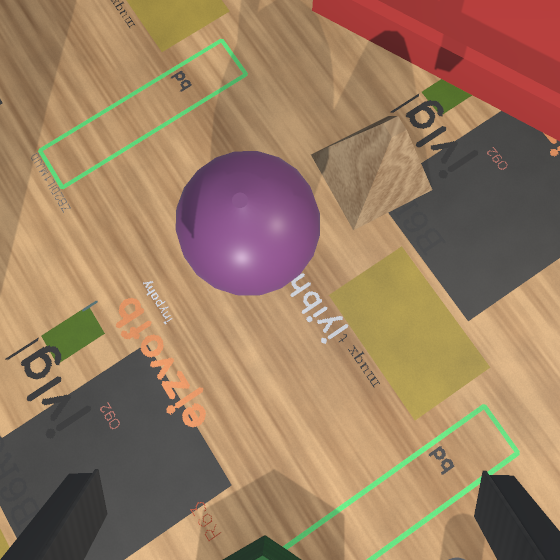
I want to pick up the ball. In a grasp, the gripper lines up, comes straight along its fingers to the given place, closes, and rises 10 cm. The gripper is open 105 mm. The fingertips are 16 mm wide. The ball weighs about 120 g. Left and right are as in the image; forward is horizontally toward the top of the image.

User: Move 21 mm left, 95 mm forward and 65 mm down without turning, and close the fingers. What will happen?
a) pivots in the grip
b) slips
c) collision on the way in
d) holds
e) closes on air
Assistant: d

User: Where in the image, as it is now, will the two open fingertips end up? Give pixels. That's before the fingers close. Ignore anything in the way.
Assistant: (139, 229) and (350, 227)
